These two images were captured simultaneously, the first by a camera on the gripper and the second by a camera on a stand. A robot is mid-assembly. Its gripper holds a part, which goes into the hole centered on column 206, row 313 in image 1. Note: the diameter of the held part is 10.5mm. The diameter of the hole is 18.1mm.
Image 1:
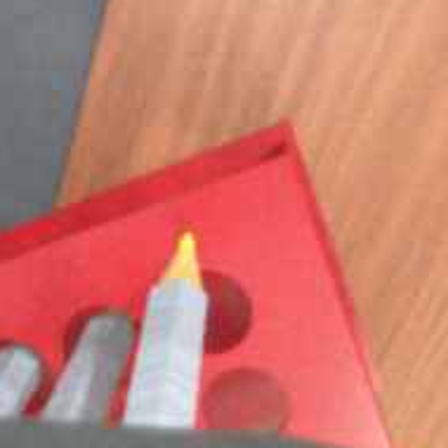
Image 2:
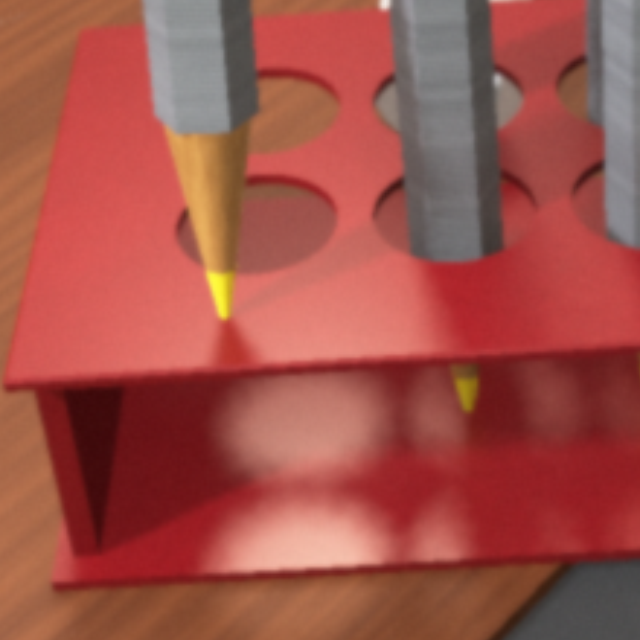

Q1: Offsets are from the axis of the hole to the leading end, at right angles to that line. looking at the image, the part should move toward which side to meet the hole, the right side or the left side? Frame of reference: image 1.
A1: the right side

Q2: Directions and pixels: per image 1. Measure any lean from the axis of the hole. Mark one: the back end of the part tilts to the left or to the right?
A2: right

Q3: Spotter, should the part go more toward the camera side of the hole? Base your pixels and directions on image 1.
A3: No

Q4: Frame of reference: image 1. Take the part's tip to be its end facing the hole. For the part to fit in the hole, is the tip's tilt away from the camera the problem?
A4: No

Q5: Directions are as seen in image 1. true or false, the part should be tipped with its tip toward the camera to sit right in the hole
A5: false

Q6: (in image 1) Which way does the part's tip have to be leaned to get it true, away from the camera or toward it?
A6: Away
